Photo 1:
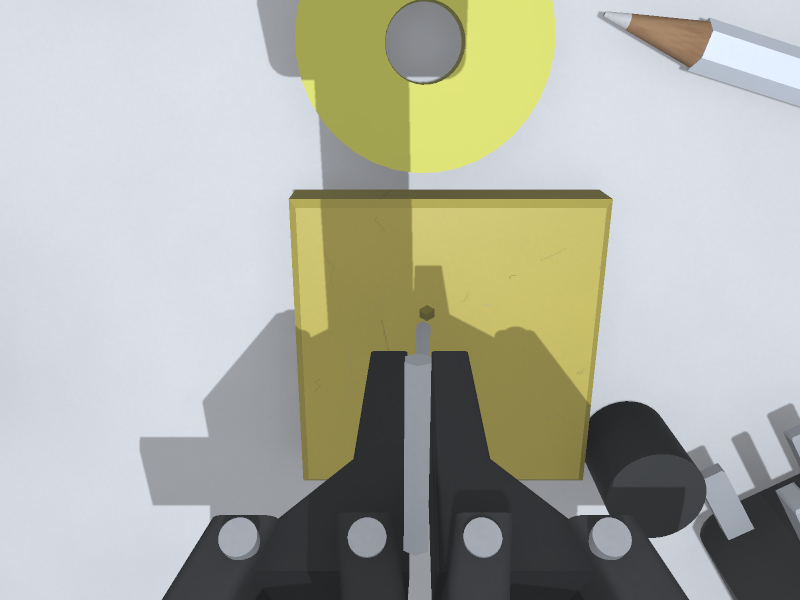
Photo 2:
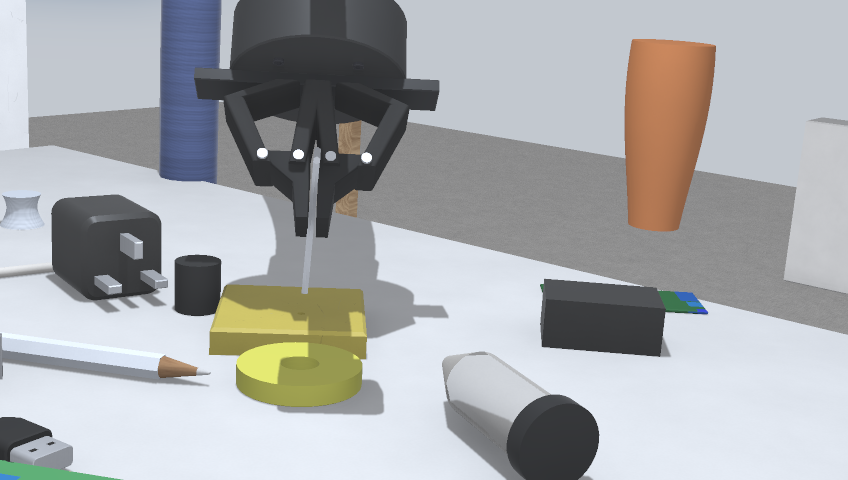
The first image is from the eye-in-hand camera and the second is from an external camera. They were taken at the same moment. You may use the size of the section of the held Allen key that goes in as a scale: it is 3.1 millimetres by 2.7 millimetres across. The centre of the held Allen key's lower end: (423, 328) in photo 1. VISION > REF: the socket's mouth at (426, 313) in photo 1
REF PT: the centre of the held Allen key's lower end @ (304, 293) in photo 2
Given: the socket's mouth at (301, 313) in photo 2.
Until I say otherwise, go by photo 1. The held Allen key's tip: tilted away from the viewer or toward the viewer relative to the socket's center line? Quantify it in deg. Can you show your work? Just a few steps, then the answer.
Tip at (423, 328)
50 mm back along its center line: (418, 474)
If it were straight, that would be at (438, 475)
The difference has a component of 2.1 px toward the viewer
At about 6.67 px/mm, that's 2.1 / 6.67 = 0.3 mm
Its tail end leans asin(0.3 / 50) = 0° that way
Final answer: 0 deg
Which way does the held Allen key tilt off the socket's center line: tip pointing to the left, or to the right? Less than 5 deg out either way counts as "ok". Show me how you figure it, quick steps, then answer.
Tip at (423, 328)
50 mm back along its center line: (418, 474)
If it were straight, that would be at (438, 475)
The difference has a component of 19.8 px to the left
At about 7.79 px/mm, that's 19.8 / 7.79 = 2.5 mm
Its tail end leans asin(2.5 / 50) = 3° that way, so its tip points to the right
Final answer: ok
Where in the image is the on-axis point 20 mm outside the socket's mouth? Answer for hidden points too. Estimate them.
(431, 352)
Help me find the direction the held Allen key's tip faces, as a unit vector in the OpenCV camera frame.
[0.05, -0.34, 0.94]
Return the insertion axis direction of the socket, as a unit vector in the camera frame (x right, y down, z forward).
[0.00, -0.34, 0.94]
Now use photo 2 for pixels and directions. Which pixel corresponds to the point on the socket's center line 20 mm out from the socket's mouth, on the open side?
(302, 268)
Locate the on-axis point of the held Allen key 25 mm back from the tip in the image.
(309, 236)
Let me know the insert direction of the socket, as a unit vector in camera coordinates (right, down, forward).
[-0.06, 0.97, 0.24]
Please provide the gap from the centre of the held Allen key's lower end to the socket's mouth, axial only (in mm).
9.3
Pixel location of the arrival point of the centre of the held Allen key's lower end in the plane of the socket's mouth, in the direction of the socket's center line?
(303, 313)
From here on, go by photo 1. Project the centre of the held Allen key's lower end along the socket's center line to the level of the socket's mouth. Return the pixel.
(421, 311)
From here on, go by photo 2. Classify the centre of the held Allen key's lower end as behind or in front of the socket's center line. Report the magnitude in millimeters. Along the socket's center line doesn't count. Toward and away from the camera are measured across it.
0.4 mm in front
